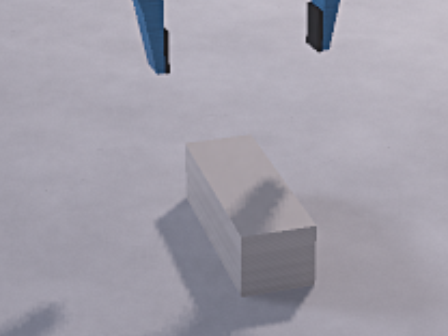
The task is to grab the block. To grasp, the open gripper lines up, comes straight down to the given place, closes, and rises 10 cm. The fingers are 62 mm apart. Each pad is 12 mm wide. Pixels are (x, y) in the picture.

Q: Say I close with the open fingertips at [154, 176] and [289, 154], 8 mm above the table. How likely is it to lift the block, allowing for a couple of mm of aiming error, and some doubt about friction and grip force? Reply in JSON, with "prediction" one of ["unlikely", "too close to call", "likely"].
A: {"prediction": "unlikely"}
